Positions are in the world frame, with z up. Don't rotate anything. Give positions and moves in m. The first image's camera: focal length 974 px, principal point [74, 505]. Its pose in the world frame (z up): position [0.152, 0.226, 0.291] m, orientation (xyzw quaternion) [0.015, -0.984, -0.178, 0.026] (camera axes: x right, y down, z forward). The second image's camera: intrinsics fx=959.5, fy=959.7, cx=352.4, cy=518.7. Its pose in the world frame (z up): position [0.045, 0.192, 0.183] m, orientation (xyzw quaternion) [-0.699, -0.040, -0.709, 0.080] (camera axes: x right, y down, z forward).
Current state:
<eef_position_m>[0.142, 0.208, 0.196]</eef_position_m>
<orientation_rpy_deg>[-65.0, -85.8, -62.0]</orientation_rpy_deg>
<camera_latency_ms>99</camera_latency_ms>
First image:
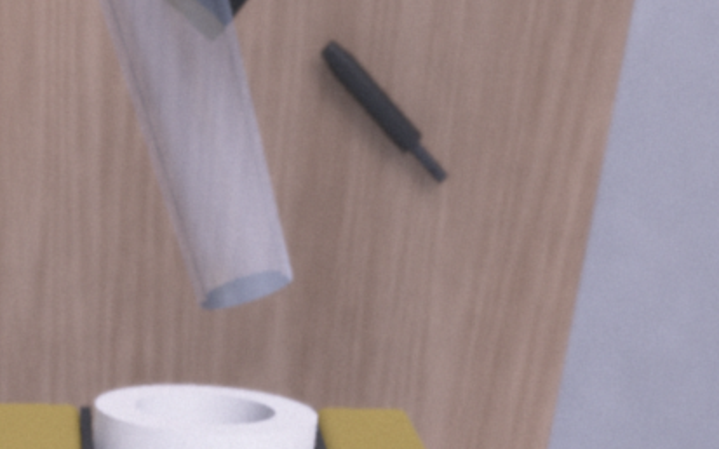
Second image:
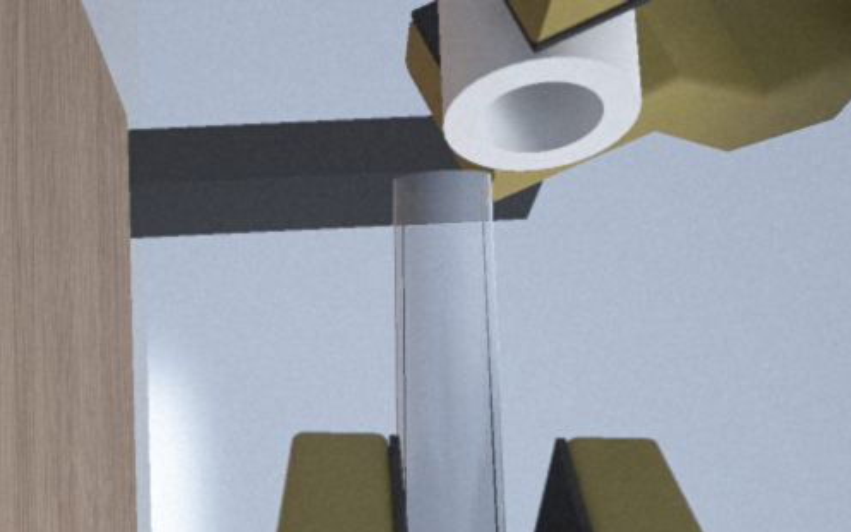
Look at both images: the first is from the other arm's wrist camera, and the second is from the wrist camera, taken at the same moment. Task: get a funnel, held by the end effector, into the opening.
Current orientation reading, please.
[-65.0, -85.8, -62.0]
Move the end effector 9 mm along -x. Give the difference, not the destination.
[-0.009, 0.000, 0.000]
